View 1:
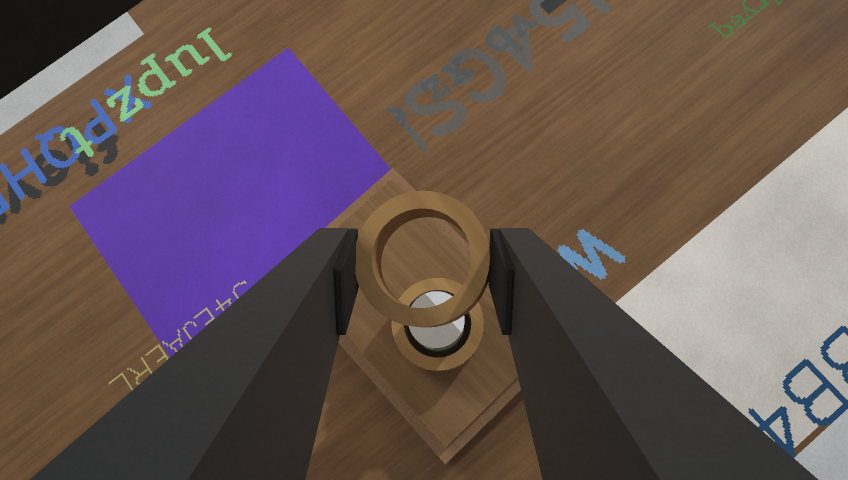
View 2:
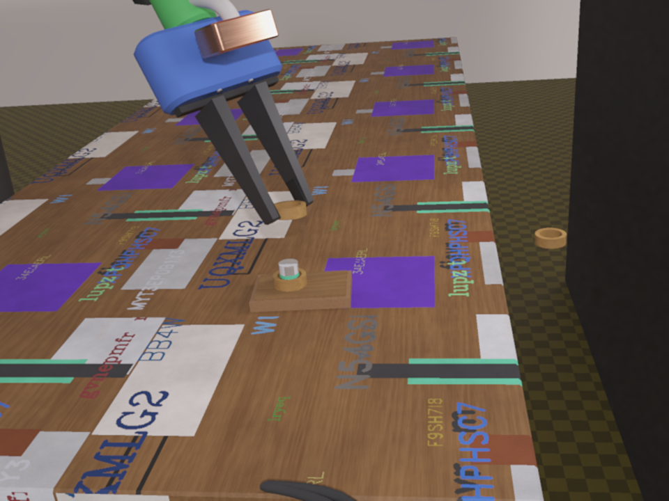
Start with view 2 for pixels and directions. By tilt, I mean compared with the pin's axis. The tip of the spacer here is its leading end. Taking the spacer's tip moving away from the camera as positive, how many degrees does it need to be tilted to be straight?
7°
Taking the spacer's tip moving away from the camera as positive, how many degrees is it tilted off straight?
-7°
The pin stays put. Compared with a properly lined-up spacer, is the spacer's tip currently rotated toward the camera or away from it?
The tip is rotated 7° toward the camera.
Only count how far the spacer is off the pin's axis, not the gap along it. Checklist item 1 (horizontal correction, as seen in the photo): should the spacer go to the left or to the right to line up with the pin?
Left
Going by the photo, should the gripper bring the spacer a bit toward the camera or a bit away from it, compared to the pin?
A bit away from the camera, 6.1 mm.
